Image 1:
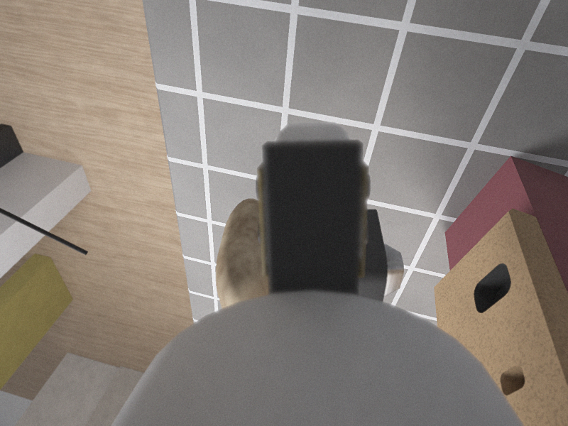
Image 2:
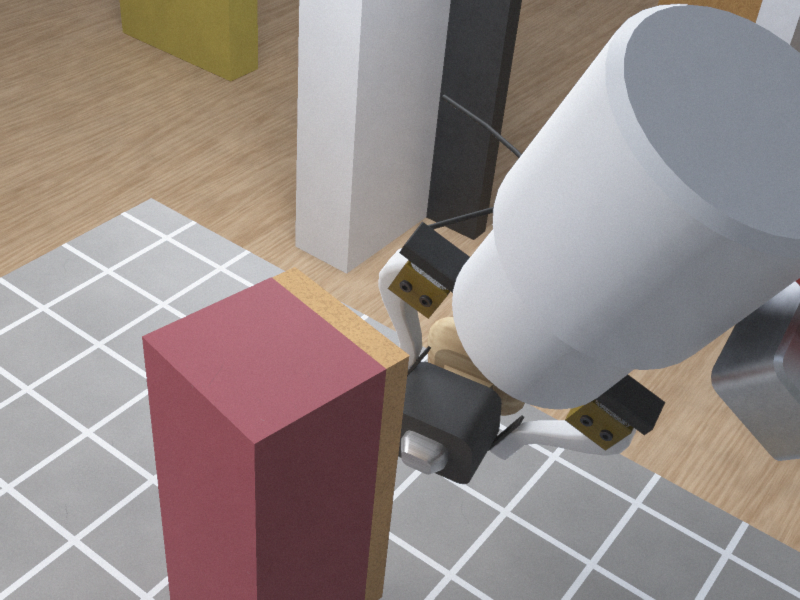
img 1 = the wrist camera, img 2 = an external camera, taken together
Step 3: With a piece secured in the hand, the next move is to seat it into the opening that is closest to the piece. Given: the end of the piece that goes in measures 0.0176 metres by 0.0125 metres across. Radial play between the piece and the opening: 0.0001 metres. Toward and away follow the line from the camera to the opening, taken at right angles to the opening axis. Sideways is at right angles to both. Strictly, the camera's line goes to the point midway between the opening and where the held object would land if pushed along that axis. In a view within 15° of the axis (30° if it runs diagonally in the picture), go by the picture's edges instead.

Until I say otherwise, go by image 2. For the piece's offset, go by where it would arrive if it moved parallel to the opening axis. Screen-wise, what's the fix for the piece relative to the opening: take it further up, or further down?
Take it further down on the screen.
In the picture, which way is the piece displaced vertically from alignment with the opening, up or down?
Up
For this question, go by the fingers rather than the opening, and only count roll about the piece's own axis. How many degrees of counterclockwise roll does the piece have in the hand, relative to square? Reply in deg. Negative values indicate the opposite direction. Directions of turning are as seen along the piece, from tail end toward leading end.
-25
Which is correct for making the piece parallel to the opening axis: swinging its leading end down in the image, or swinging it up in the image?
Up
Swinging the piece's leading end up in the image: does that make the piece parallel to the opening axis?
Yes
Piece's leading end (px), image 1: x=399, y=270
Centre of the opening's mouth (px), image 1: x=491, y=288
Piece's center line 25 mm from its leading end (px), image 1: x=323, y=270
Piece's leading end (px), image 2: x=416, y=463
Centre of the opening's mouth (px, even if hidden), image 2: x=355, y=519
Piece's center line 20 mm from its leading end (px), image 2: x=441, y=422
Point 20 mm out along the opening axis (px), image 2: x=398, y=491
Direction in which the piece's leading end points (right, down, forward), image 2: [-0.48, 0.65, -0.58]
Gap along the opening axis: 31.1 mm
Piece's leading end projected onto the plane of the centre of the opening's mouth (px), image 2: x=350, y=506
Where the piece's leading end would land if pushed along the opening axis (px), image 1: x=487, y=302
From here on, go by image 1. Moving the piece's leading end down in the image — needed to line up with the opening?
No
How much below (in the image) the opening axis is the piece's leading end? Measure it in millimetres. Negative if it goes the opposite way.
5.0
